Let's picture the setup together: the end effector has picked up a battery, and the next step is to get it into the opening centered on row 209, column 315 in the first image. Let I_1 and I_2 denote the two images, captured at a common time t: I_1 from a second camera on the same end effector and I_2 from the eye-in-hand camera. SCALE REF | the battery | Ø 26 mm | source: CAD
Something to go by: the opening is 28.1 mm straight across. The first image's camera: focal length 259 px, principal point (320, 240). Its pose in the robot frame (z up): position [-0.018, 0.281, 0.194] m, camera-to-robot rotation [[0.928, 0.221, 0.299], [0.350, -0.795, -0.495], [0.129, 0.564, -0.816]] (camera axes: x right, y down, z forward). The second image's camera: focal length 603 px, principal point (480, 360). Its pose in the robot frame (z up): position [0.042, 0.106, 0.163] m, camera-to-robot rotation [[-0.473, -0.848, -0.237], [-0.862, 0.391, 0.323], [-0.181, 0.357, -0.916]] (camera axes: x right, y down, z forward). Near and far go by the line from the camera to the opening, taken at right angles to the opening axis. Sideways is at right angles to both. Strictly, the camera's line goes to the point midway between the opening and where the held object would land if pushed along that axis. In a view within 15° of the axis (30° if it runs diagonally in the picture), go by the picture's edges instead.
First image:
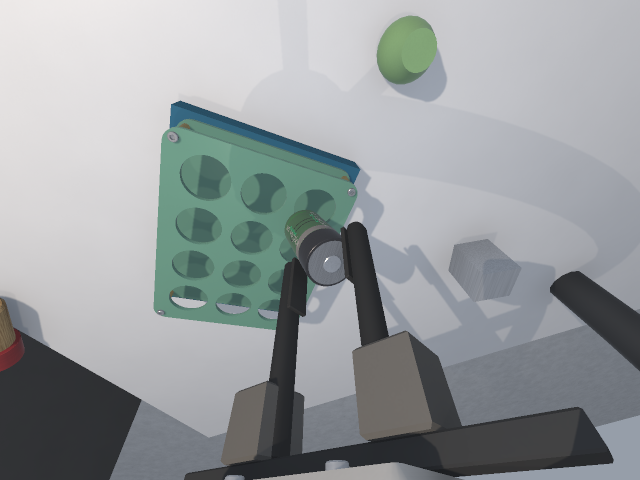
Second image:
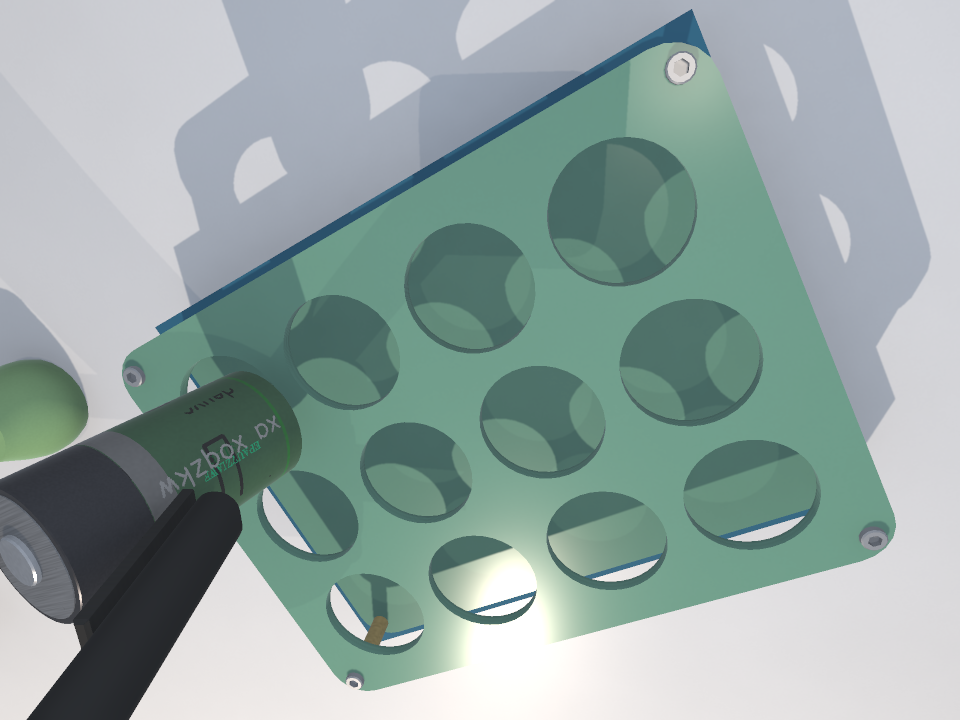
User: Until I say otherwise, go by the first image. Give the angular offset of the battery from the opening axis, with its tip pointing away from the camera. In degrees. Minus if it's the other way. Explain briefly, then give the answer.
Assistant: Tip at (304, 228)
50 mm back along its center line: (331, 263)
If it were straight, that would be at (312, 282)
The difference has a component of 12.5 px towards the camera
At about 1.53 px/mm, that's 12.5 / 1.53 = 8.2 mm
Its tail end leans asin(8.2 / 50) = 9° that way, so its tip points away from the camera
Final answer: 9
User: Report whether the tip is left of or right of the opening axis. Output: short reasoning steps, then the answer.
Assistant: Tip at (304, 228), opening at (315, 209)
Gap along the axis ≈ 8.8 mm
Pushed straight in, it lands at (303, 222)
Its miss has a component of 14.2 px left
Scale that way ≈ 1.5 px/mm
Offset = 14.2 / 1.5 = 9.5 mm
Final answer: Left
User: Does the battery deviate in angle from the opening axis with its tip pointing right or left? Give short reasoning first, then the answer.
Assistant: Tip at (304, 228)
50 mm back along its center line: (331, 263)
If it were straight, that would be at (312, 282)
The difference has a component of 22.7 px right
At about 2.05 px/mm, that's 22.7 / 2.05 = 11.1 mm
Its tail end leans asin(11.1 / 50) = 13° that way, so its tip points left
Final answer: Left
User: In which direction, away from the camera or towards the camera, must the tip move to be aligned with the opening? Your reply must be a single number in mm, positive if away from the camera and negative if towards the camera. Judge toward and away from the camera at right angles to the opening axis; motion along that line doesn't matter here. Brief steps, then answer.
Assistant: The first image: tip at (304, 228), opening at (315, 209)
The second image: tip at (258, 423), opening at (232, 408)
Let g be the gap along the axis, d the offset away from the first image's camera, and s the offset to the right in the first image
s ≈ -9.5 mm
In the first image it looks 10.7 mm out along the axis: 0.48 g + 0.88 d + 0.05 s = 10.7
In the second image it looks -2.2 mm out along the axis: 0.66 g - 0.71 d + 0.25 s = -2.2
Solving: g = 8.8 mm, d = 7.9 mm
Final answer: -7.9
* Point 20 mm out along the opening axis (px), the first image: (318, 224)
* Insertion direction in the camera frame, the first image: [-0.13, -0.56, 0.82]
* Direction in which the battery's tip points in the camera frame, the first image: [-0.32, -0.37, 0.87]
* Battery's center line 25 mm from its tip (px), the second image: (162, 478)
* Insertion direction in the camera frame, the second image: [0.18, -0.36, 0.92]
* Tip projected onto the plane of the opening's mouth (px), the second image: (277, 406)
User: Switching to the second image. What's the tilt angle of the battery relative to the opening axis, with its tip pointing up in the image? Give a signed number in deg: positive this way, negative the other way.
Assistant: -9
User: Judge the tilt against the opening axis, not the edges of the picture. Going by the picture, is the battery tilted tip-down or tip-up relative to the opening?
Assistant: tip-down
